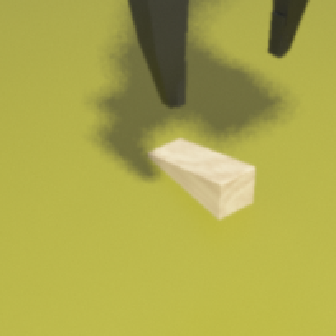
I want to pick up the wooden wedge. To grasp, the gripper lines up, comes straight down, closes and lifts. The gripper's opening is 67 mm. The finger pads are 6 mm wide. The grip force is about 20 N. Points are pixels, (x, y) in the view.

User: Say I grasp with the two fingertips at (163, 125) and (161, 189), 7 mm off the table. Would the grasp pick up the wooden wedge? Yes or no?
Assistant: No
